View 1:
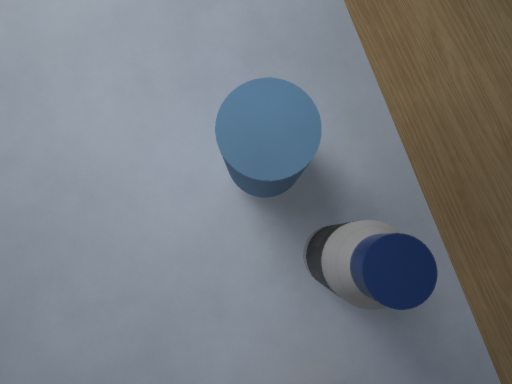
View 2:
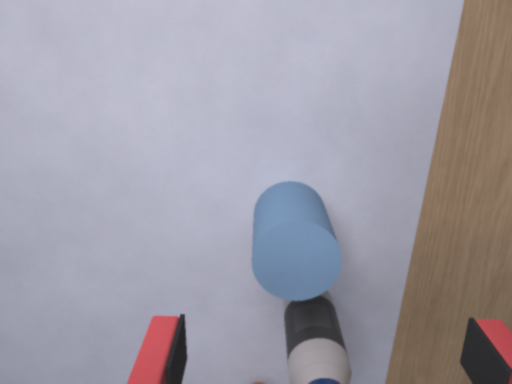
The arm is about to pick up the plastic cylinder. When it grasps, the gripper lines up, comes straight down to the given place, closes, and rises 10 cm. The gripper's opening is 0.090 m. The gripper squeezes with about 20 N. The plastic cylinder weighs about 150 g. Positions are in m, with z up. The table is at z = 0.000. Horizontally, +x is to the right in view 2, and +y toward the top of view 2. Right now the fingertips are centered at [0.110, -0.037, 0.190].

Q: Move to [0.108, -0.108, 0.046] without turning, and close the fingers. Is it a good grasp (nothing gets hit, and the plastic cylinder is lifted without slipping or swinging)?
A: No

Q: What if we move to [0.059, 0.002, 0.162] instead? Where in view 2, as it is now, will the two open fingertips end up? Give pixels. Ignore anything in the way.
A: [50, 194] and [303, 196]

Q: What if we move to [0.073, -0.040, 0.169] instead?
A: [96, 304] and [337, 307]

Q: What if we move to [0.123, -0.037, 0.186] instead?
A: [227, 329] and [498, 333]

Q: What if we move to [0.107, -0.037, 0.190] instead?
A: [176, 336] and [453, 339]

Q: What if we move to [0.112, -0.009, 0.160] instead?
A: [199, 220] and [445, 222]

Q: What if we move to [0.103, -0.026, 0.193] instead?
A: [158, 314] and [450, 318]
